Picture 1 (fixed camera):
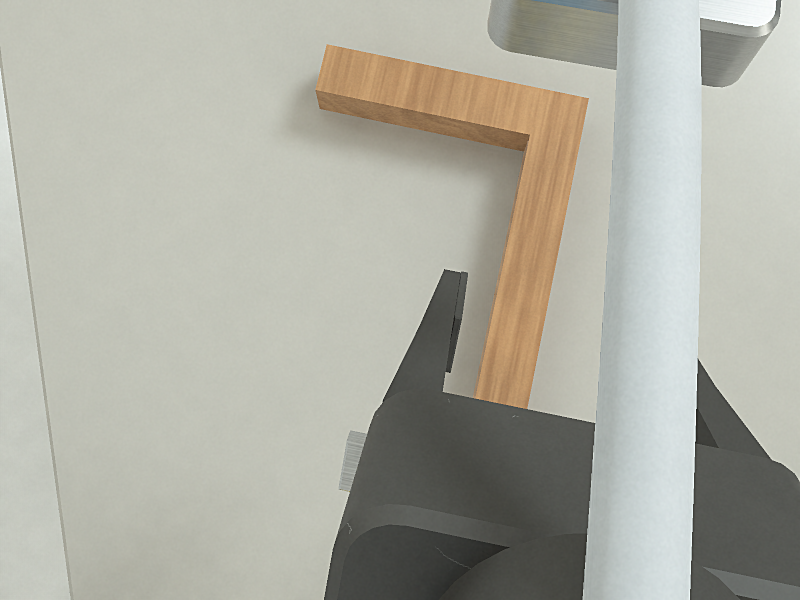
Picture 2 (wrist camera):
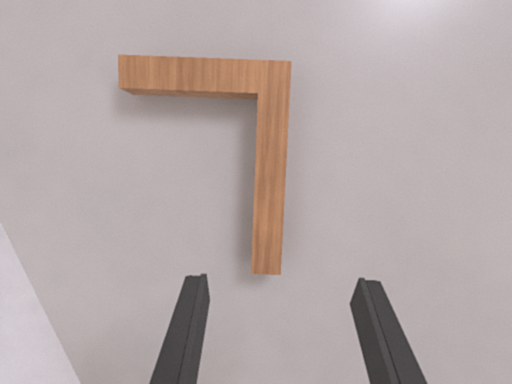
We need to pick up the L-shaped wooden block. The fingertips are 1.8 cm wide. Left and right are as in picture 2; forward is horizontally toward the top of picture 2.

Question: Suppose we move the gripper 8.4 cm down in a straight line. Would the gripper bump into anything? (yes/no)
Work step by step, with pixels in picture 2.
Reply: Path of the gripper's tip: (280, 288) to (272, 234)
Height above the table: 12.2 cm to 3.8 cm
Nothing is in the way.
Answer: no
